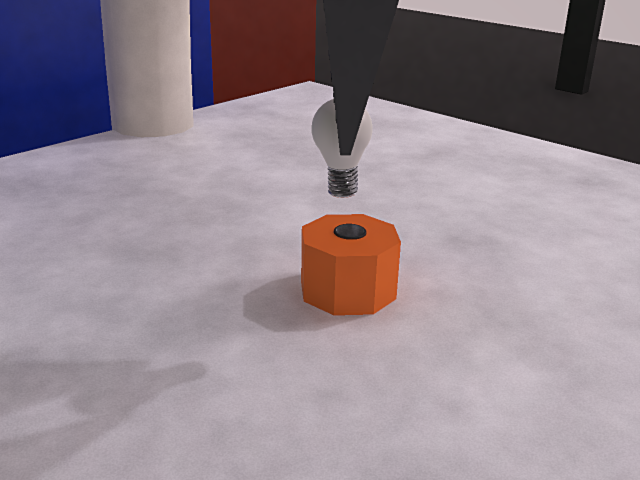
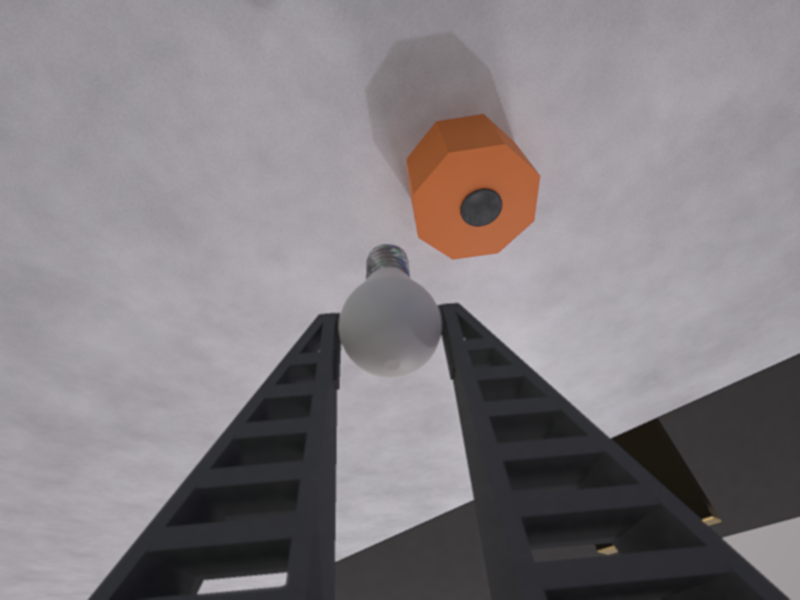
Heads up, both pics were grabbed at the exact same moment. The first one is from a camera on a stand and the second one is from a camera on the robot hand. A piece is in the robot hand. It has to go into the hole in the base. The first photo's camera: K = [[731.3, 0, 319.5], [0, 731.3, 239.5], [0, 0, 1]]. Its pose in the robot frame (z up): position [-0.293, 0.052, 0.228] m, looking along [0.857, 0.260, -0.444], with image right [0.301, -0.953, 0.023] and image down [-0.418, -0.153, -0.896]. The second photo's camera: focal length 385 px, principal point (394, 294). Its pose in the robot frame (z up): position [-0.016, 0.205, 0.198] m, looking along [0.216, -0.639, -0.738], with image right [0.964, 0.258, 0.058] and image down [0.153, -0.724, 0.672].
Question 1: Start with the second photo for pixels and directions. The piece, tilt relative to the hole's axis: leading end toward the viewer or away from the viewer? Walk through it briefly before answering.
If it were straight, the piece would be seen about 37° from end-on
It's seen about 34° from end-on
Its rear end leans 37 - 34 = 3° toward the viewer, so its leading end points away from the viewer
Final answer: Away

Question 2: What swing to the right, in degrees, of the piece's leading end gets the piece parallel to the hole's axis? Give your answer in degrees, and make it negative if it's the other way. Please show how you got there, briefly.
Leading end at (387, 260)
30 mm back along its center line: (390, 324)
If it were straight, that would be at (392, 329)
The difference has a component of 0.4 px to the left
At about 3.7 px/mm, that's 0.4 / 3.7 = 0.1 mm
Its rear end leans asin(0.1 / 30) = 0° that way
Final answer: 0

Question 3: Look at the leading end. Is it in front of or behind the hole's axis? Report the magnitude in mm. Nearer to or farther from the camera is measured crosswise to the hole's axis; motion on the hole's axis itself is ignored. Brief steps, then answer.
The second photo: leading end at (387, 260), hole at (481, 209)
The first photo: leading end at (343, 192), hole at (350, 230)
Let g be the gap along the axis, d the offset away from the second photo's camera, and s the offset to the right in the second photo
s ≈ -37.4 mm
In the second photo it looks 1.8 mm out along the axis: 0.55 g + 0.82 d + 0.17 s = 1.8
In the first photo it looks 17.3 mm out along the axis: 0.9 g + 0.13 d + 0.41 s = 17.3
Solving: g = 38.6 mm, d = -15.9 mm
Final answer: 15.9 mm in front

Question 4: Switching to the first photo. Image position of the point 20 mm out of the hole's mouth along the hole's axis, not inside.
(351, 195)

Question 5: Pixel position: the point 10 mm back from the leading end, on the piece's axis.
(342, 171)

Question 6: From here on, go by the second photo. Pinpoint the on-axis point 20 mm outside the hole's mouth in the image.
(493, 236)

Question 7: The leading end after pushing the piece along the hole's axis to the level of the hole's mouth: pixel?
(383, 202)

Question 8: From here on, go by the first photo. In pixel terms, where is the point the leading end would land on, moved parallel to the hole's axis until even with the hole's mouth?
(340, 266)
